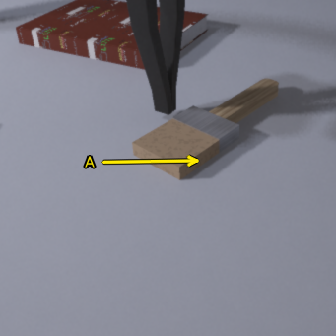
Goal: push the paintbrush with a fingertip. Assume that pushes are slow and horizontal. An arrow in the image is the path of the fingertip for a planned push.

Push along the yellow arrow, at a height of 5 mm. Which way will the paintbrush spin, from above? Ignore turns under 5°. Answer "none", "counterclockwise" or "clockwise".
counterclockwise
